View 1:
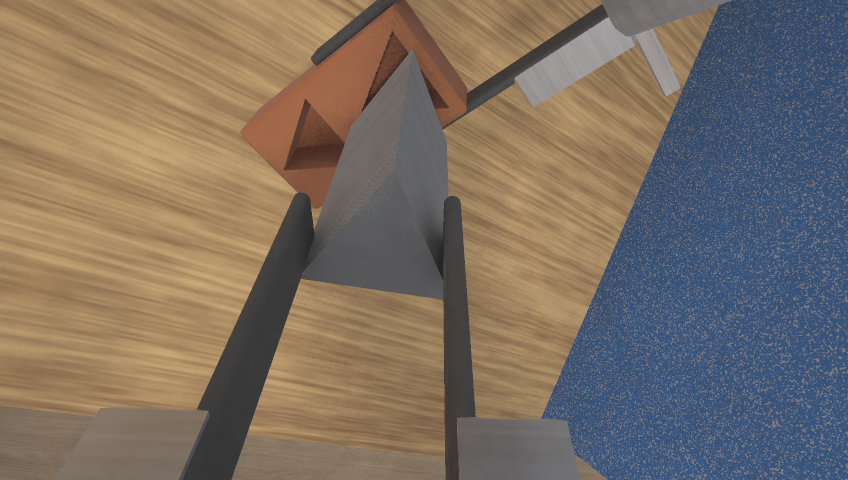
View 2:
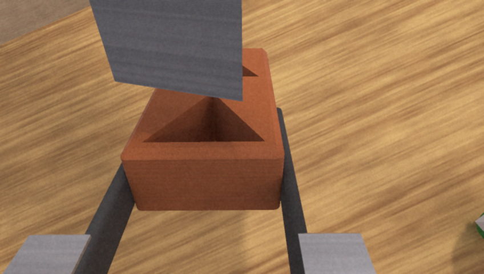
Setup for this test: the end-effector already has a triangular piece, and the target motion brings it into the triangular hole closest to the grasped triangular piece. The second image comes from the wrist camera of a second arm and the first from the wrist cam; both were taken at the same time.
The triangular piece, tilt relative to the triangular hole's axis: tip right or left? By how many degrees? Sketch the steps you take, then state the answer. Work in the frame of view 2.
Tip at (191, 72)
10 mm back along its center line: (187, 34)
If it were straight, that would be at (187, 33)
The difference has a component of 0.3 px left
At about 4.28 px/mm, that's 0.3 / 4.28 = 0.1 mm
Its tail end leans asin(0.1 / 10) = 1° that way, so its tip points right
Answer: Right, 1°

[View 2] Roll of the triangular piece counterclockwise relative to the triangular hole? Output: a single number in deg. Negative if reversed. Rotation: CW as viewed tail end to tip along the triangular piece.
-16

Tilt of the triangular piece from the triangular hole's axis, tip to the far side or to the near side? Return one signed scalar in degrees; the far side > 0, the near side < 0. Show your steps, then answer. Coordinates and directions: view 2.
Tip at (191, 72)
10 mm back along its center line: (187, 34)
If it were straight, that would be at (187, 33)
The difference has a component of 0.9 px to the near side
At about 1.28 px/mm, that's 0.9 / 1.28 = 0.7 mm
Its tail end leans asin(0.7 / 10) = 4° that way, so its tip points to the far side
Answer: +4

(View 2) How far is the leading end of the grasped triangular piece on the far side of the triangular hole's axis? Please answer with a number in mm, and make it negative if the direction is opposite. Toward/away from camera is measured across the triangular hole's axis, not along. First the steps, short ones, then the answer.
View 2: tip at (191, 72), triangular hole at (206, 122)
View 1: tip at (403, 107), triangular hole at (400, 86)
Let g be the gap along the axis, d the offset away from view 2's camera, and s the offset to the right in view 2
s ≈ -2.6 mm
In view 2 it looks 13.1 mm out along the axis: 0.84 g + 0.54 d + 0.01 s = 13.1
In view 1 it looks 5.9 mm out along the axis: 0.37 g + 0.84 d - 0.4 s = 5.9
Solving: g = 16.6 mm, d = -1.5 mm
Answer: -1.5

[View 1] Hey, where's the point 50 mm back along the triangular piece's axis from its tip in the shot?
(392, 177)

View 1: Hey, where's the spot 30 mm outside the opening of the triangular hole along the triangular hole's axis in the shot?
(389, 121)

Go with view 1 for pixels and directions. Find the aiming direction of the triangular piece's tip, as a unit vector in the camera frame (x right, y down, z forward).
[0.02, -0.56, 0.83]

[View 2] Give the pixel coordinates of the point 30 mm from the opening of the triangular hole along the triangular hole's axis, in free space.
(196, 15)

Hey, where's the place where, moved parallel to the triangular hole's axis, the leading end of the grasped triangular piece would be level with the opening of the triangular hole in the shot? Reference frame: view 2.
(198, 126)

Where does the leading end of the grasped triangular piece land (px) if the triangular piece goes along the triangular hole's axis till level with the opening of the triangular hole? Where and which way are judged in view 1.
(408, 88)

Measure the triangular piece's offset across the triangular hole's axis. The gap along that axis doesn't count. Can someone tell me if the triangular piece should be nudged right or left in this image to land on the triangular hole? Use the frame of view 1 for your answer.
It should be nudged left.

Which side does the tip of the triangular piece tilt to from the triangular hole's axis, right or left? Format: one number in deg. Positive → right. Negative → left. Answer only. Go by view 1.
-2

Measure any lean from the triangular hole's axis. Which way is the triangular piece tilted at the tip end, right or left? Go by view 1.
Left
